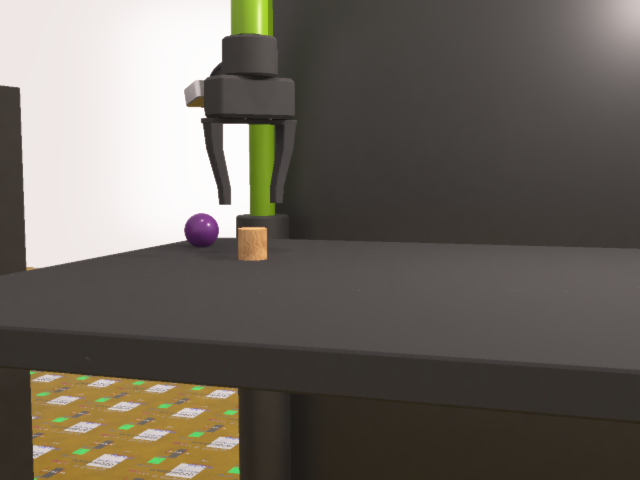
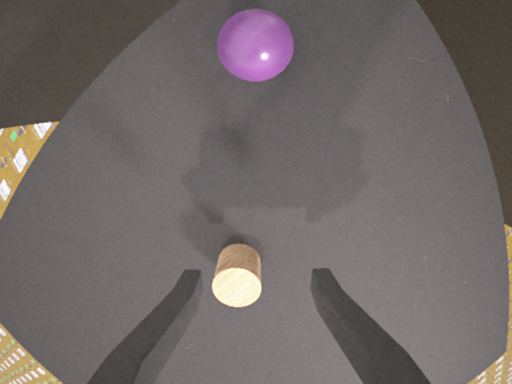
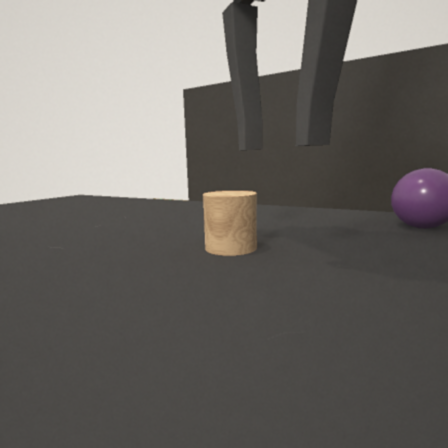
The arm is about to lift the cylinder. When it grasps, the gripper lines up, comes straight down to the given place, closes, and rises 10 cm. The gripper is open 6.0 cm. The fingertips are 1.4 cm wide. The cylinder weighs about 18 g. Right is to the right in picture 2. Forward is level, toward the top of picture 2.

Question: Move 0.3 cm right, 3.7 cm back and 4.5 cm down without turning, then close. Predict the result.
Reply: A finger hits the cylinder on the way in.
